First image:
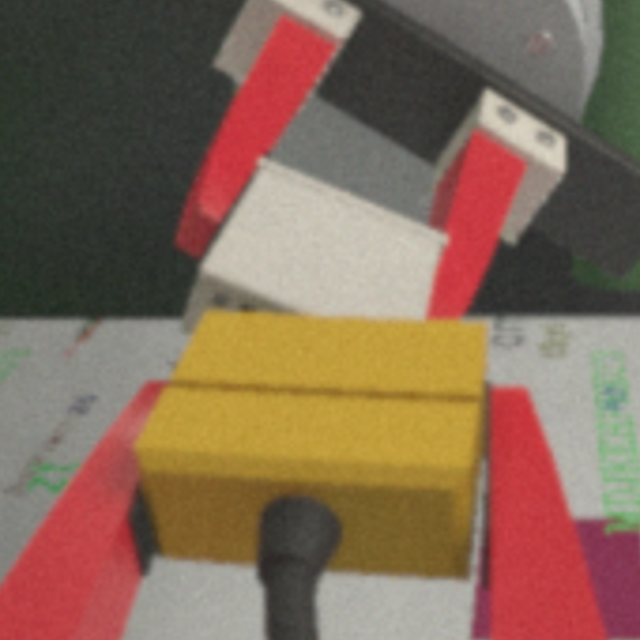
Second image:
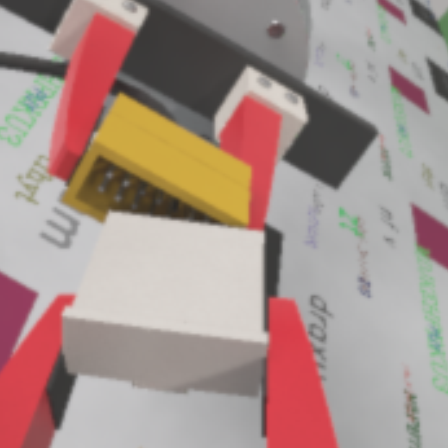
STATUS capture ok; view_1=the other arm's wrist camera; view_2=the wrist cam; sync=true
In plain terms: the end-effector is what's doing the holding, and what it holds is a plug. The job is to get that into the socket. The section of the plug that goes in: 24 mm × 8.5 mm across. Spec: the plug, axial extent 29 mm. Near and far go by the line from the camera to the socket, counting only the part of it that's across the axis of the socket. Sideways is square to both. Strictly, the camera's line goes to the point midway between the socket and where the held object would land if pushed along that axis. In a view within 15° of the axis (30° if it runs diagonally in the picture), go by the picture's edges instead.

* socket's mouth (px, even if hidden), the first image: (346, 370)
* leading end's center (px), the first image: (295, 345)
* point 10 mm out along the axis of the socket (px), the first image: (362, 319)
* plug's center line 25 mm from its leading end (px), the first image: (337, 239)
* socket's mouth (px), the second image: (153, 212)
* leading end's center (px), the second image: (183, 244)
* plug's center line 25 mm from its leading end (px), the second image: (165, 340)
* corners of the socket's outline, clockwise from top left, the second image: (98, 154), (232, 227), (205, 268), (74, 198)
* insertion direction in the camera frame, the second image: [-0.03, -0.48, 0.88]
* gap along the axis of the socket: 4 mm
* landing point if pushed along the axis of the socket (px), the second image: (186, 231)
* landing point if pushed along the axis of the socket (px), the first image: (286, 367)
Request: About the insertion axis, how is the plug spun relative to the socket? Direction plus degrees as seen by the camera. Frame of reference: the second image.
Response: CCW 24°
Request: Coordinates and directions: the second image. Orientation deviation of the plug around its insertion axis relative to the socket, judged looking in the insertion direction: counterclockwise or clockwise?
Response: counterclockwise
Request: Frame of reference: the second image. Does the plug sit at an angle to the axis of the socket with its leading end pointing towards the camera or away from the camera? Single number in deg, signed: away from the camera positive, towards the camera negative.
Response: 0
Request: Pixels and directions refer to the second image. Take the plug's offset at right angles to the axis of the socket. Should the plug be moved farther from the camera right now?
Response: No
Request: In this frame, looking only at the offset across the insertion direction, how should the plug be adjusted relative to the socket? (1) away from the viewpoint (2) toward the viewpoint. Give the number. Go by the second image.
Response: 2
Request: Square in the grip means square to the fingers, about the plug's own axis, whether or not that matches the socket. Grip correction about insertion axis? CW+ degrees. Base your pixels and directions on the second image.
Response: -8°
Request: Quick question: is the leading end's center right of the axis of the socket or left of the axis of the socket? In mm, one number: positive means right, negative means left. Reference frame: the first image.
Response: -6
